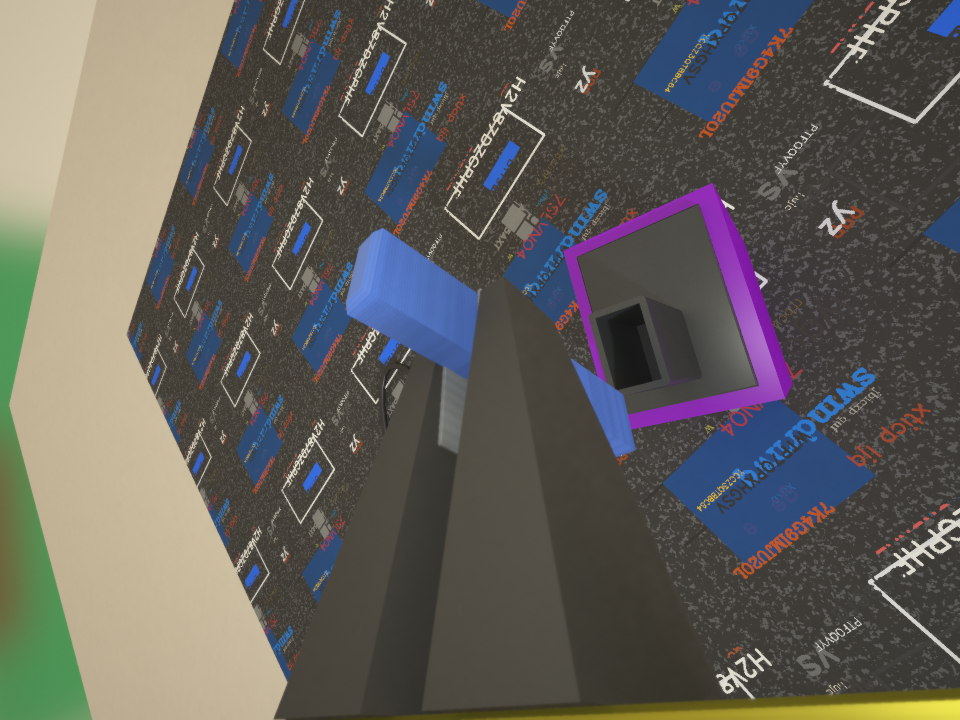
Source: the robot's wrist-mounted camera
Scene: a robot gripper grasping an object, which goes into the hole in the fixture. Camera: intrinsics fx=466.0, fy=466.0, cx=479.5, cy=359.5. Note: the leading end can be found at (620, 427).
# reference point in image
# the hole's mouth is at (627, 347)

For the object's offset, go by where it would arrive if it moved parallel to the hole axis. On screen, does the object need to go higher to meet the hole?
Yes

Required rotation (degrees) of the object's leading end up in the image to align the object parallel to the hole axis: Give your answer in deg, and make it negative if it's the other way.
28

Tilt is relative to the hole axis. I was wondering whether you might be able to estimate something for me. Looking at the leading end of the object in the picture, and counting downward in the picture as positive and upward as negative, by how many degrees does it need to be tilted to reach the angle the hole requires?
-28°

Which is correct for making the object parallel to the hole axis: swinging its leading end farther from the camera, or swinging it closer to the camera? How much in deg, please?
13° farther

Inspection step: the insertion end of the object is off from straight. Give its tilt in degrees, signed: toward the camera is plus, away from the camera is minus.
13°

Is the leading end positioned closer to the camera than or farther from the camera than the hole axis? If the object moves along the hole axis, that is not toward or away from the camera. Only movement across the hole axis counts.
closer

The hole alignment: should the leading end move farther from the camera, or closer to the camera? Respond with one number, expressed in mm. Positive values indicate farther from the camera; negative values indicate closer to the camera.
2

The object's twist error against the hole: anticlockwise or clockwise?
The twist error is anticlockwise.
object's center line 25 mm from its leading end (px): (550, 383)
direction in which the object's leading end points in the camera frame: [0.72, 0.42, 0.55]
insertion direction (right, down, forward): [0.57, 0.00, 0.82]
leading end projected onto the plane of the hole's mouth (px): (646, 417)
